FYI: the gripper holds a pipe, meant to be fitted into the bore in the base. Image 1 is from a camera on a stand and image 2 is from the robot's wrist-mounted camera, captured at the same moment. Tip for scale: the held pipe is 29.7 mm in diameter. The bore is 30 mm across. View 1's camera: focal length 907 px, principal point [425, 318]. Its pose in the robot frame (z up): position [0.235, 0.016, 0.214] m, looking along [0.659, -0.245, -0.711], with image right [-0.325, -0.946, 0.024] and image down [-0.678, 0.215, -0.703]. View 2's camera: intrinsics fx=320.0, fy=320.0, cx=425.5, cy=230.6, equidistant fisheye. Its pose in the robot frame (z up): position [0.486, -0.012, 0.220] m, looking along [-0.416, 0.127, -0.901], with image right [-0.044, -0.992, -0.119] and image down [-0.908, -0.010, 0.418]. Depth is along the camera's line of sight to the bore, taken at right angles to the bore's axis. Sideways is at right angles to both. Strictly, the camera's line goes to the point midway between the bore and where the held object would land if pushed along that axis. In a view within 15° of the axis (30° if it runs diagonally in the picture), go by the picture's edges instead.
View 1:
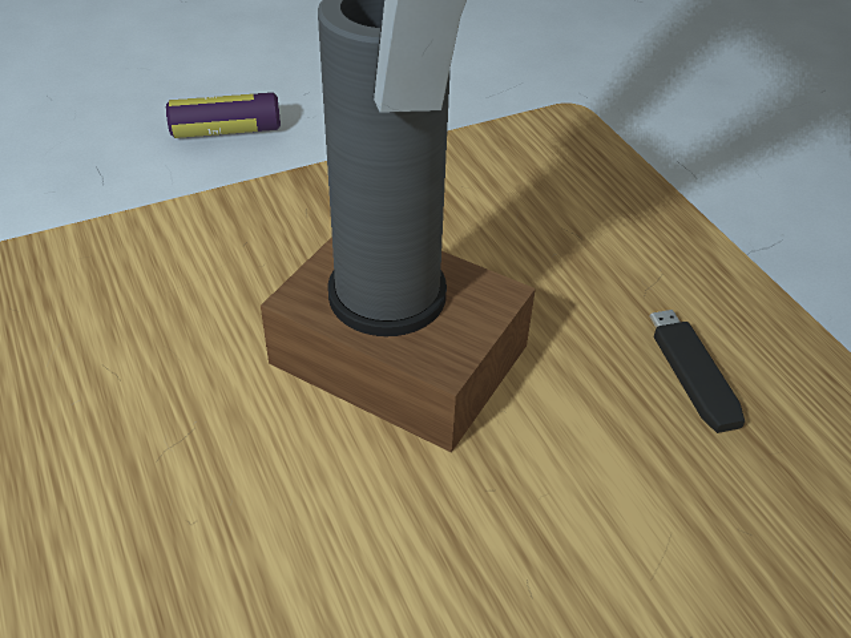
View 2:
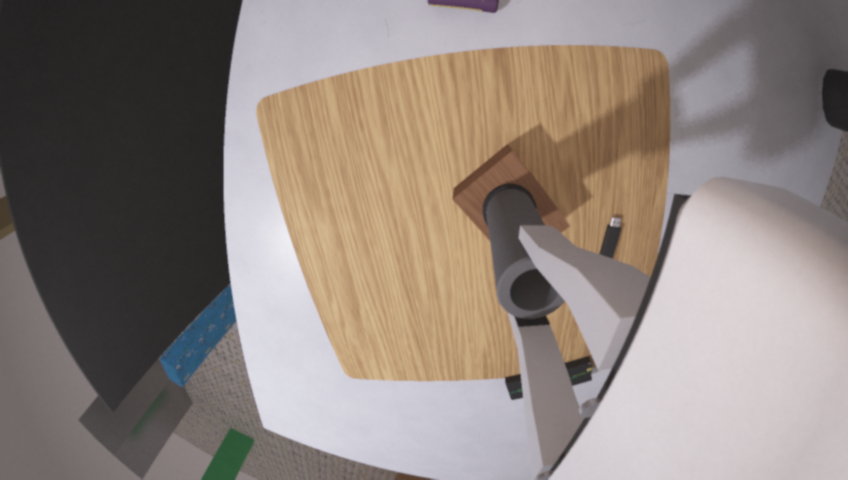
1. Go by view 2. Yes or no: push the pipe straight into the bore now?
Yes. It's lined up and straight, so slide it straight in.
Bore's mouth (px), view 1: [387, 283]
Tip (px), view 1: [387, 283]
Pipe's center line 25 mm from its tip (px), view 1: [387, 213]
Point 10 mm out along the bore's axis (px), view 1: [387, 257]
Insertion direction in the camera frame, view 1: [-0.02, 0.70, 0.71]
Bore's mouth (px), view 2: [510, 211]
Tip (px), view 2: [510, 212]
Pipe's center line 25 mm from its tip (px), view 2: [515, 228]
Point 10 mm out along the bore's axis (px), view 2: [512, 218]
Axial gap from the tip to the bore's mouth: 0.2 mm
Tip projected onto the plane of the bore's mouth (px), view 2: [510, 211]
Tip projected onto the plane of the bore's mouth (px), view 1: [387, 283]

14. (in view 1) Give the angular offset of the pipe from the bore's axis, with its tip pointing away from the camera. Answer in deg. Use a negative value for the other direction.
-0.3
